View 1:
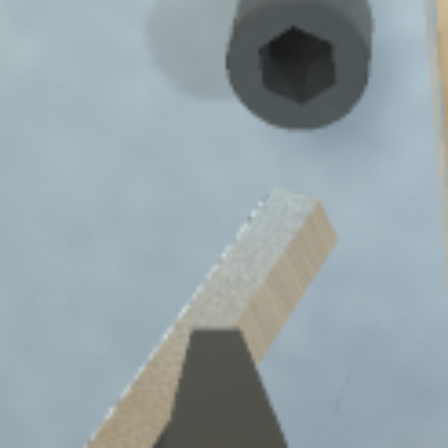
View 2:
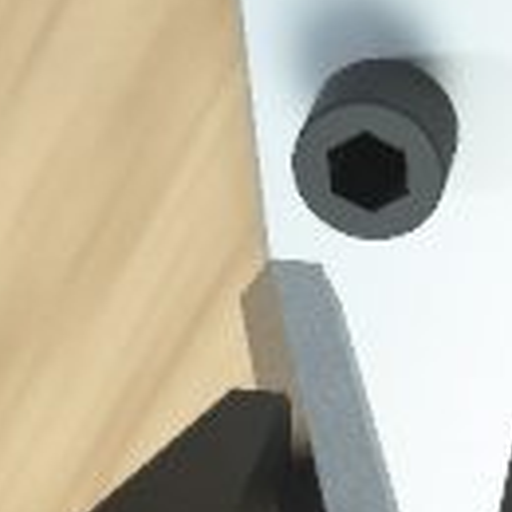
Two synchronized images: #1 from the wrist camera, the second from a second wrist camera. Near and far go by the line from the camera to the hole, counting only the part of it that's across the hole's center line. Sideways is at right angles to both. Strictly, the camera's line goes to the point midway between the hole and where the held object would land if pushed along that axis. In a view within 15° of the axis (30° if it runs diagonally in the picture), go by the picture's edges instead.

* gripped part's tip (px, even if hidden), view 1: (295, 225)
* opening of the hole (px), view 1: (297, 66)
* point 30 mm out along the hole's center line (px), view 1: (277, 202)
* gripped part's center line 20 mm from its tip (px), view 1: (212, 347)
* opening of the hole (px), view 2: (368, 172)
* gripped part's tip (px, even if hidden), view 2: (290, 298)
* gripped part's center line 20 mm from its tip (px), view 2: (316, 410)
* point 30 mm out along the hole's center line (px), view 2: (310, 319)
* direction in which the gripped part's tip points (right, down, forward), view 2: [-0.28, -0.47, 0.84]
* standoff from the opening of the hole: 30 mm
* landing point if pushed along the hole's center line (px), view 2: (351, 151)
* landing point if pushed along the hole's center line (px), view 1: (313, 85)
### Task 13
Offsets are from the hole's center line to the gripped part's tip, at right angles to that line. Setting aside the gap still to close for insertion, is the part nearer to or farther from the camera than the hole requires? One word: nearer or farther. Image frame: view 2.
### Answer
nearer
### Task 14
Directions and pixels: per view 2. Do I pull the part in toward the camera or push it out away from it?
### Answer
Push it out away from the camera, 1 mm.
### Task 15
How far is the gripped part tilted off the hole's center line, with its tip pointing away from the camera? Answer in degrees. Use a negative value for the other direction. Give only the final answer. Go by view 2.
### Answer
+8
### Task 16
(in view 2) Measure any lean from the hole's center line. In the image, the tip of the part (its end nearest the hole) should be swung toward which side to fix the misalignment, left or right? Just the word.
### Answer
right
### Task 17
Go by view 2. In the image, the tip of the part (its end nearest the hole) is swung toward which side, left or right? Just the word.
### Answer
left
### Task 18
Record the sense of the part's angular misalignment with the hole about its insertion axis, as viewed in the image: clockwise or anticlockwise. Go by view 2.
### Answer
anticlockwise
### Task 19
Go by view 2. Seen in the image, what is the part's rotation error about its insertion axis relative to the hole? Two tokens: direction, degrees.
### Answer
anticlockwise 19
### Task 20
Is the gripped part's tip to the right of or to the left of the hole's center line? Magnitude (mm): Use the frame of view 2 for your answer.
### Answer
2 mm left
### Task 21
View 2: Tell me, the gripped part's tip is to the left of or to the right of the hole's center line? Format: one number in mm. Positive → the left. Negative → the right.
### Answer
+2
